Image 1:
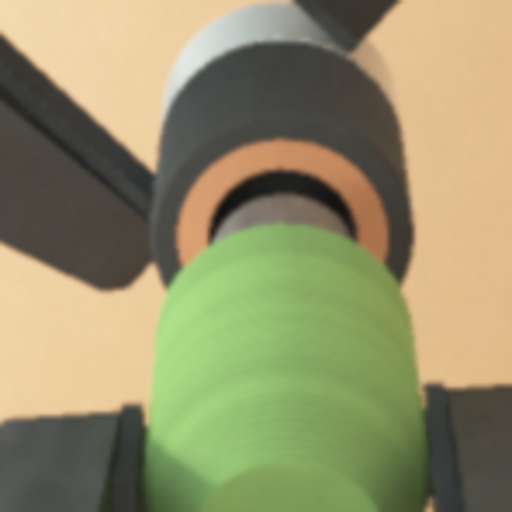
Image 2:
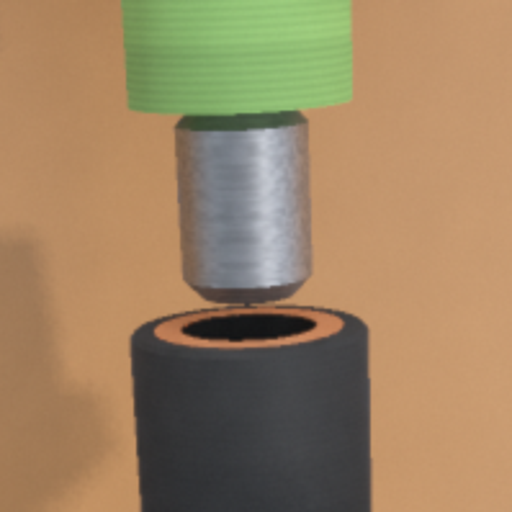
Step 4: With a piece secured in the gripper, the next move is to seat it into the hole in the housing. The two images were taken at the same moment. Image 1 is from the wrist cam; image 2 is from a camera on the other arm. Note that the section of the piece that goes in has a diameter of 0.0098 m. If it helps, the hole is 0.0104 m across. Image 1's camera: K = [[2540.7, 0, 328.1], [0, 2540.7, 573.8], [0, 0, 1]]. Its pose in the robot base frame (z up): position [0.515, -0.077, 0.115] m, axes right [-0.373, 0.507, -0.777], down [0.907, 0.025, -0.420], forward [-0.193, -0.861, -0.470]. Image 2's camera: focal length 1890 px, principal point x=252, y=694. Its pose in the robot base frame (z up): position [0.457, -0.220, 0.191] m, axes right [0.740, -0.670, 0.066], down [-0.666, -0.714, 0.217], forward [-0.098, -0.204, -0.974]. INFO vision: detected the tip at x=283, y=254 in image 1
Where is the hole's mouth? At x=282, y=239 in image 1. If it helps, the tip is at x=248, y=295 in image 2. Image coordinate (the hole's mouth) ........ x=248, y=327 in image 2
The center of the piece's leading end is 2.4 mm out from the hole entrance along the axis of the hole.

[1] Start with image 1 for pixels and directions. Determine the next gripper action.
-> It's lined up and straight, so guide it straight in.
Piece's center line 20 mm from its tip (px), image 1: x=285, y=386
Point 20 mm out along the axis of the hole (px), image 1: x=285, y=368
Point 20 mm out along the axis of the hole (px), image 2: x=237, y=50
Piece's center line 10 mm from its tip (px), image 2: x=242, y=159
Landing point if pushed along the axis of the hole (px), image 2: x=249, y=327
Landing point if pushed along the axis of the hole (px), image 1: x=283, y=240
